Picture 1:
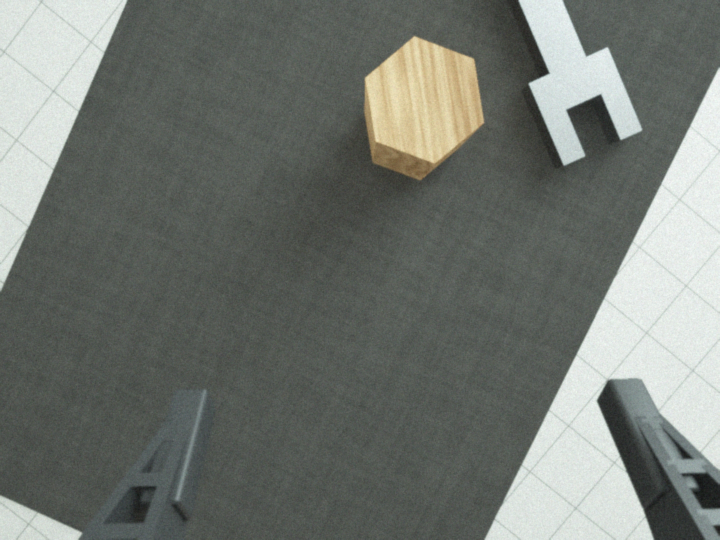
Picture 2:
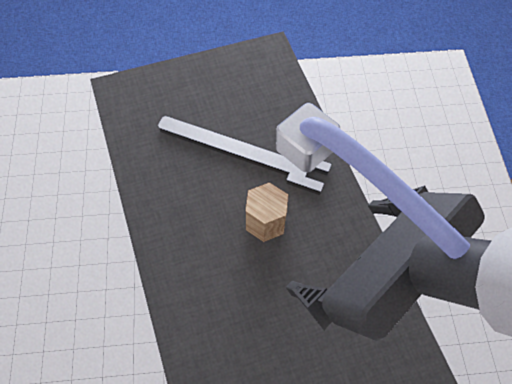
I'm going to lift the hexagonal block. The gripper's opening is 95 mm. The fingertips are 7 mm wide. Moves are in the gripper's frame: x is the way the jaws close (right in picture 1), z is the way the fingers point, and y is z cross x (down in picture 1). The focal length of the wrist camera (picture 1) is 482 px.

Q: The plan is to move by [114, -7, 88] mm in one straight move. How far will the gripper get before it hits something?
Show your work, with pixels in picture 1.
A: Path of the gripper's tip: [406, 394] to [696, 167]
Height above the table: 105 mm to 42 mm
Nothing is in the way.
Answer: All the way
